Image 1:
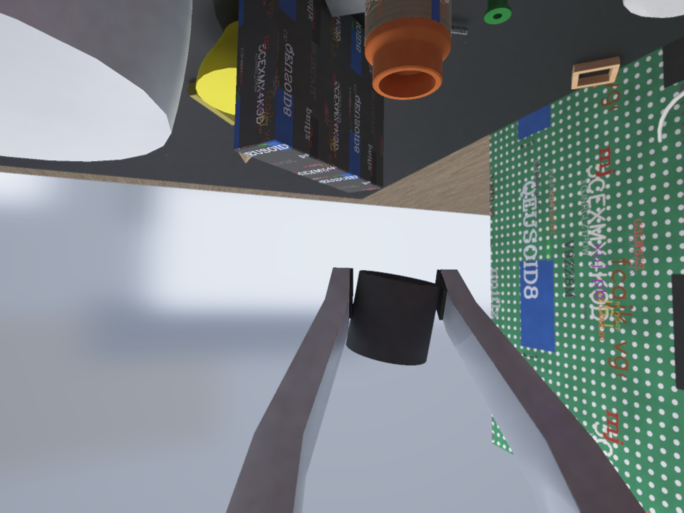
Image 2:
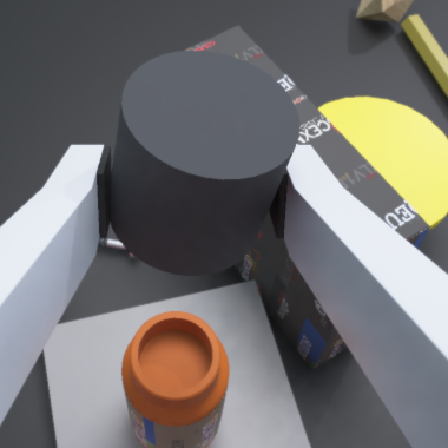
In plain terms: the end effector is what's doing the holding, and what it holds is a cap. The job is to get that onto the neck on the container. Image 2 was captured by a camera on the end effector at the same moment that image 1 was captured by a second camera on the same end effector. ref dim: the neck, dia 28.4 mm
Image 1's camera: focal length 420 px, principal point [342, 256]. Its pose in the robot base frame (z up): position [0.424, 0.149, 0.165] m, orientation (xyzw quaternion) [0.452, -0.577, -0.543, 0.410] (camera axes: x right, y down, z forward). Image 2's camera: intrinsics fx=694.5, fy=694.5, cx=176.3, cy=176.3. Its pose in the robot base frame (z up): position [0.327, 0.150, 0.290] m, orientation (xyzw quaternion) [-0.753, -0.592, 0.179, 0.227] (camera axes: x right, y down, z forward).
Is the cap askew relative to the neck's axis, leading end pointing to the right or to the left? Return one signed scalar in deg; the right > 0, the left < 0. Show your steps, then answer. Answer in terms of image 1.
Leading end at [399, 277]
30 mm back along its center line: [386, 349]
If it were straight, that would be at [398, 352]
The difference has a component of 12.8 px to the left
At about 2.47 px/mm, that's 12.8 / 2.47 = 5.2 mm
Its back end leans asin(5.2 / 30) = 10° that way, so its leading end points to the right
Answer: 10
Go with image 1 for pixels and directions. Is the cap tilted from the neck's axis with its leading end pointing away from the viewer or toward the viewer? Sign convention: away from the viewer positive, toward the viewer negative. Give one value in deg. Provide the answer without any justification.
-6
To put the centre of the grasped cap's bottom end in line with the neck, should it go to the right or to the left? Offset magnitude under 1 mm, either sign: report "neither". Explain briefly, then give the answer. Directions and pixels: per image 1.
Leading end at [399, 277], neck at [406, 84]
Gap along the axis ≈ 79.5 mm
Pushed straight on, it lands at [400, 89]
Its miss has a component of 6.0 px to the left
Scale that way ≈ 2.42 px/mm
Offset = 6.0 / 2.42 = 2.5 mm
Answer: right
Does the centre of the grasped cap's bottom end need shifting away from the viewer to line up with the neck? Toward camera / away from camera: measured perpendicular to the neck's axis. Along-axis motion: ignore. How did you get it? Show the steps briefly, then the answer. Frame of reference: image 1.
Image 1: leading end at [399, 277], neck at [406, 84]
Image 2: leading end at [184, 210], neck at [175, 353]
Let g be the gap along the axis, d the offset away from image 1's camera, and s the offset to the right in image 1
s ≈ -2.5 mm
In image 1 it looks 72.8 mm out along the axis: 0.9 g + 0.44 d = 72.8
In image 2 it looks 30.0 mm out along the axis: 0.33 g + 0.94 d - 0.11 s = 30.0
Solving: g = 79.0 mm, d = 3.9 mm
Answer: no
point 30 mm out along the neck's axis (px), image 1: [406, 156]
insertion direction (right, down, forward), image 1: [0.02, -1.00, 0.07]
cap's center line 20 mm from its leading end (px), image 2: [201, 149]
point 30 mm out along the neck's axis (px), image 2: [175, 316]
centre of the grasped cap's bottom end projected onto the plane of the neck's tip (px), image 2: [181, 341]
